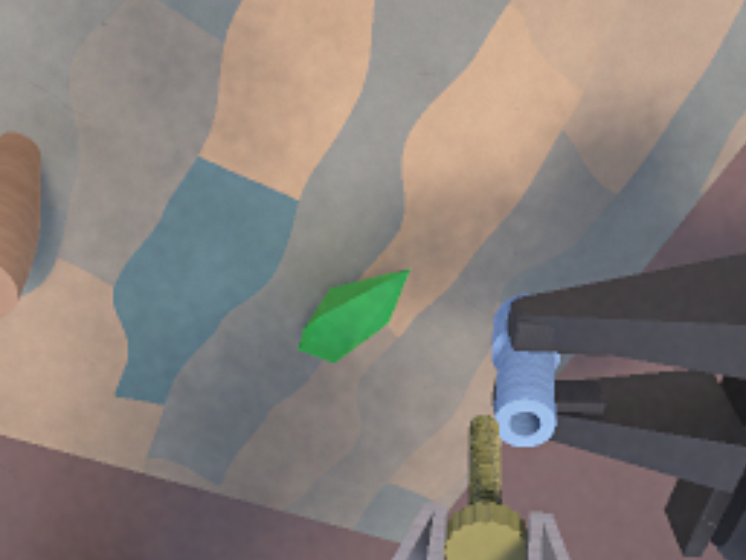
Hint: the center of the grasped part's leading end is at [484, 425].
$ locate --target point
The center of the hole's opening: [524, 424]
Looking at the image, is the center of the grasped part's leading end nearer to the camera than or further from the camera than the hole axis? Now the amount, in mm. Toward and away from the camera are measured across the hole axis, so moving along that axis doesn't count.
0.6 mm nearer
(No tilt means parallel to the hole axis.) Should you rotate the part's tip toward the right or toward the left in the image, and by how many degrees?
Toward the right, 3°
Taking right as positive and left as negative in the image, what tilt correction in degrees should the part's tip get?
3°
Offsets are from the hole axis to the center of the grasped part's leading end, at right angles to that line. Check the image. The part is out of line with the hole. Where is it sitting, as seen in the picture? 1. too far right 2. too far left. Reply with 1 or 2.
2
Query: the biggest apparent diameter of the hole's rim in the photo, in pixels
32
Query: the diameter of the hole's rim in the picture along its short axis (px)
25
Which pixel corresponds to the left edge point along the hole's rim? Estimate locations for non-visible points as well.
[509, 423]
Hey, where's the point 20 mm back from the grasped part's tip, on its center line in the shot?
[485, 494]
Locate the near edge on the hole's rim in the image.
[525, 411]
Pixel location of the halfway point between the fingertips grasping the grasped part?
[487, 526]
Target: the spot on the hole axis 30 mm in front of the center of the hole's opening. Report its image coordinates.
[523, 533]
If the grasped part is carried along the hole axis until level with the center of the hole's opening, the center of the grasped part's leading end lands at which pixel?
[484, 419]
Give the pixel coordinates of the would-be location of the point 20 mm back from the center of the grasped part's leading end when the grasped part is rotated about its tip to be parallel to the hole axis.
[479, 496]
